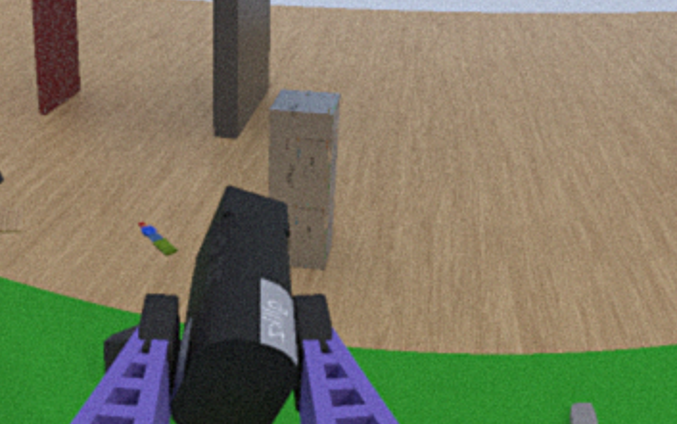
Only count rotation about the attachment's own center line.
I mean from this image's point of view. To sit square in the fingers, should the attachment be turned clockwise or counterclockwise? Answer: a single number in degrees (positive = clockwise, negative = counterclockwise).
-20
